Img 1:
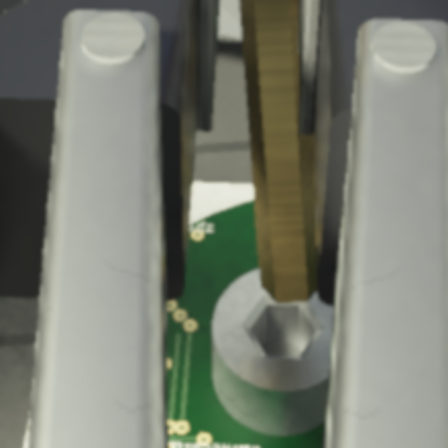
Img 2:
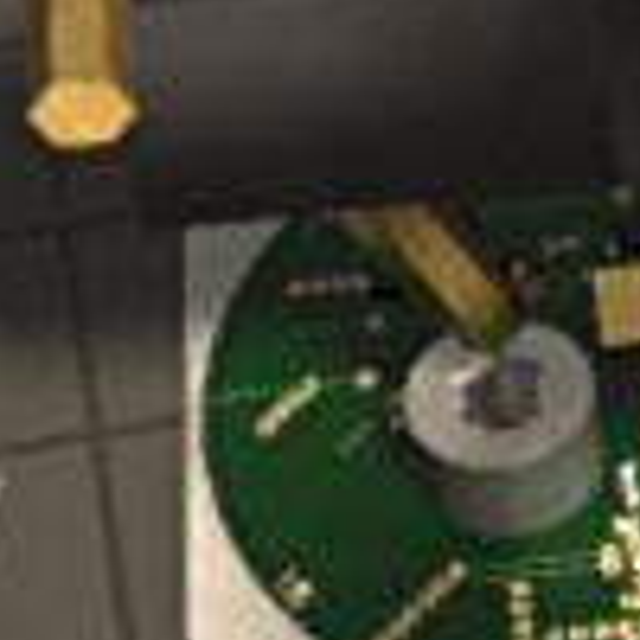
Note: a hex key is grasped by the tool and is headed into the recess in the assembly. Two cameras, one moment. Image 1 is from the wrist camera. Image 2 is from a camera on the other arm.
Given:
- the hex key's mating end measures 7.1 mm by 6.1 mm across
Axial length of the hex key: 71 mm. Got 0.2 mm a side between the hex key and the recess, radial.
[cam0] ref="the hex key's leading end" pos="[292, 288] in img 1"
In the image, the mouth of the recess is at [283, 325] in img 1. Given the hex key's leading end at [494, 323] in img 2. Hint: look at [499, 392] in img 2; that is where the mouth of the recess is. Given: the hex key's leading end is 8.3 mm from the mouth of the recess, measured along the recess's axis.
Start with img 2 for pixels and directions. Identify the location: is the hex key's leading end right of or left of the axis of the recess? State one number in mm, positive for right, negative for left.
+1
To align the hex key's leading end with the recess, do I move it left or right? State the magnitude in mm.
left, 1 mm
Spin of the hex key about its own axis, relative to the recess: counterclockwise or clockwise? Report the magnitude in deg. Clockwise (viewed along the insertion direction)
counterclockwise, 1°
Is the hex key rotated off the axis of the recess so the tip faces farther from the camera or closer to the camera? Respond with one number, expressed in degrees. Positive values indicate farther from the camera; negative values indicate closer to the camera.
+5
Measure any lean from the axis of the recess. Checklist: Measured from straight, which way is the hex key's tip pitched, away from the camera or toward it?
The tip is pitched 5° away from the camera.
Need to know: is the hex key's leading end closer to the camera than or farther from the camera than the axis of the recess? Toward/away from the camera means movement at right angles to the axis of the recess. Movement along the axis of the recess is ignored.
farther
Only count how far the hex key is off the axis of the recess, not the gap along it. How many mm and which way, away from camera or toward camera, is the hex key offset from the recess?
1 mm away from the camera.
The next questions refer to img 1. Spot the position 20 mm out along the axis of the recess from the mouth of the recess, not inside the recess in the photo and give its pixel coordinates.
[288, 219]
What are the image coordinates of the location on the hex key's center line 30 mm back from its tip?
[275, 44]
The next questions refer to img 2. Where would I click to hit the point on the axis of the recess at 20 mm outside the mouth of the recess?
[473, 239]
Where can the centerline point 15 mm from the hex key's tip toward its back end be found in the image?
[413, 234]
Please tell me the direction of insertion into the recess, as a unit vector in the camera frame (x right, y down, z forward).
[0.13, 0.69, 0.71]
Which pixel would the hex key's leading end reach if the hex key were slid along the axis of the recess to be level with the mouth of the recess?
[504, 385]
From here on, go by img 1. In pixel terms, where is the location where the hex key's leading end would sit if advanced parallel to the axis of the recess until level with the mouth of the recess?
[289, 330]
